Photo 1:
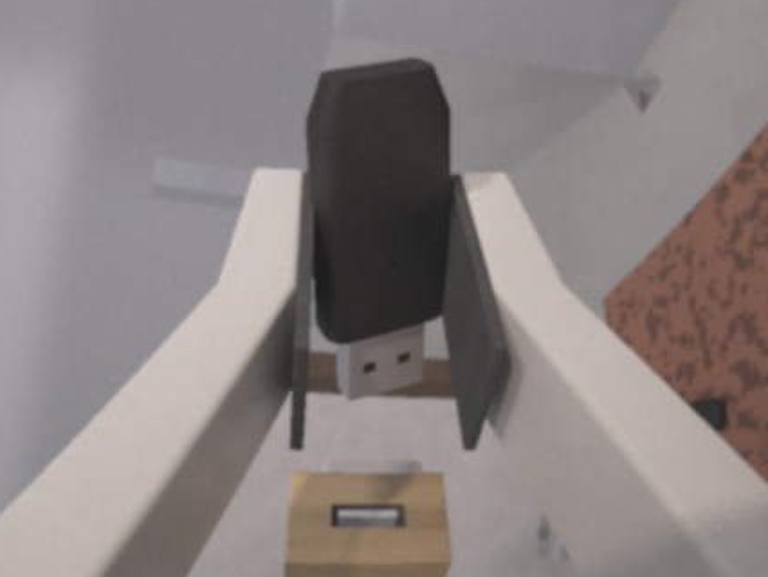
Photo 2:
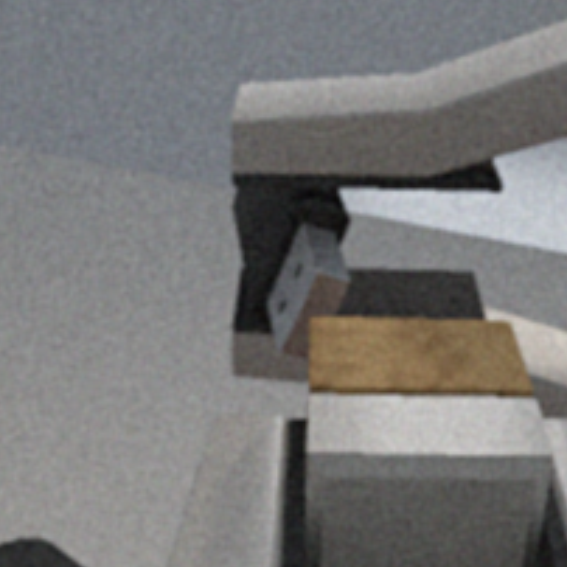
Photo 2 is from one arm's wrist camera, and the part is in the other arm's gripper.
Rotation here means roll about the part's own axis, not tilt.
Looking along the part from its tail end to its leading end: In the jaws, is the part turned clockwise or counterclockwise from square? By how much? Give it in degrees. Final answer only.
Counterclockwise, 20 degrees
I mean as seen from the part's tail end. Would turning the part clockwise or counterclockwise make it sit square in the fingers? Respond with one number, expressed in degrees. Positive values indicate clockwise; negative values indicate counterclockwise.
20
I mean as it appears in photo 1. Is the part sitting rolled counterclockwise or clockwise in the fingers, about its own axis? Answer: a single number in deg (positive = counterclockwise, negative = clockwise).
20
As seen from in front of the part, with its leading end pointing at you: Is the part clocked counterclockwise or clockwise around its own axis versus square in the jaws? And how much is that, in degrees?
Clockwise, 20 degrees
